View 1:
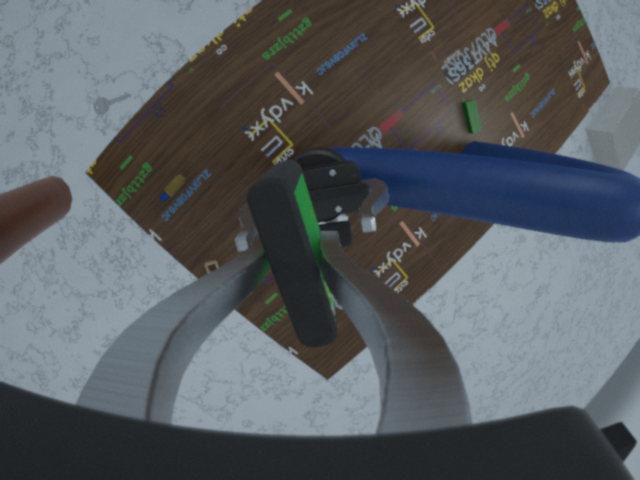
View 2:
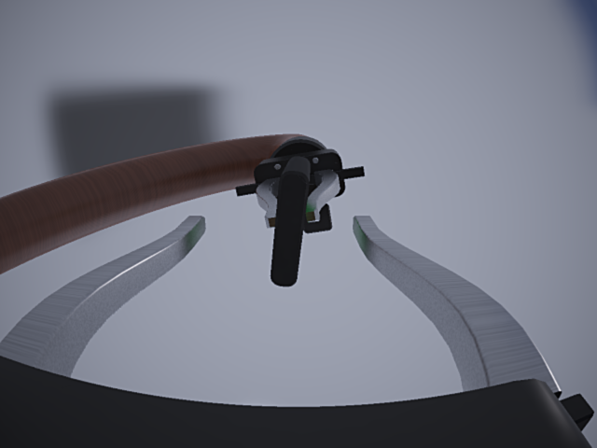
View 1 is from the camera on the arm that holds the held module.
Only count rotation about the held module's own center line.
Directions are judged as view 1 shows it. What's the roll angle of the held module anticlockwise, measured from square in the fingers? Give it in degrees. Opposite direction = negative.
16
